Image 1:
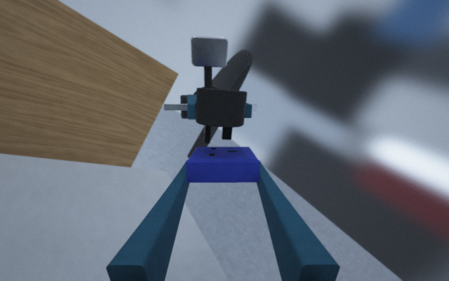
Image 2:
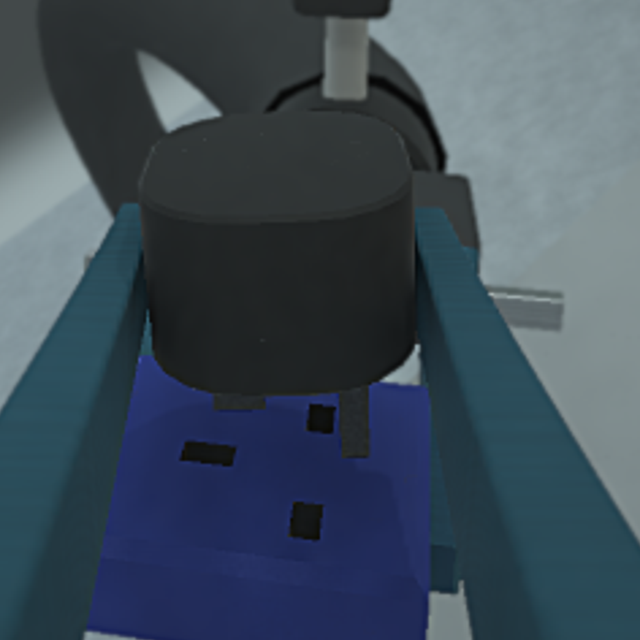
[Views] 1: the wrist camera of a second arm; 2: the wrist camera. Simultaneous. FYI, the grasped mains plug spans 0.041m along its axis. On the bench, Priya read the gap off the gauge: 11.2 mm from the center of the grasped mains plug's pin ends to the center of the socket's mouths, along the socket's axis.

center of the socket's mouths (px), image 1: (223, 151)
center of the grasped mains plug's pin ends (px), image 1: (217, 138)
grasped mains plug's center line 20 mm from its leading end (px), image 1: (219, 115)
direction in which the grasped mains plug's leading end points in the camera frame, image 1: [-0.08, 0.96, 0.28]
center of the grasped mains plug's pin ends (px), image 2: (288, 403)
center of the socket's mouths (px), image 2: (254, 458)
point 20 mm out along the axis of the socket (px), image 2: (254, 356)
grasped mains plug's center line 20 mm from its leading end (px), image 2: (282, 286)
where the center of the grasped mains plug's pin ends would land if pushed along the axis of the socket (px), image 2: (287, 459)
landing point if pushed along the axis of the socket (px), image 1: (217, 151)
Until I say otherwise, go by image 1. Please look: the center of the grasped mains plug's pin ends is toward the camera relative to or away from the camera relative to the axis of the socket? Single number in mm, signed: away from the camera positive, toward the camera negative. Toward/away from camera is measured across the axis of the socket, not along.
-0.6
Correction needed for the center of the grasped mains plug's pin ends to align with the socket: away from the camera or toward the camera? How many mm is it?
away, 0.6 mm
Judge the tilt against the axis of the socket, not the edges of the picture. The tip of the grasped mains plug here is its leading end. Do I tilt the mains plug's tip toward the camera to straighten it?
Yes.
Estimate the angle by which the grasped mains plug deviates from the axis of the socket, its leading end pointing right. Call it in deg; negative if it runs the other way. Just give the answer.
-4
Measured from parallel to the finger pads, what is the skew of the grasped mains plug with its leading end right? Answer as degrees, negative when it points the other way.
-3
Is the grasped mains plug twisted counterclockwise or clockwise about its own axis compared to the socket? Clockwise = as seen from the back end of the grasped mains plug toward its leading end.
counterclockwise
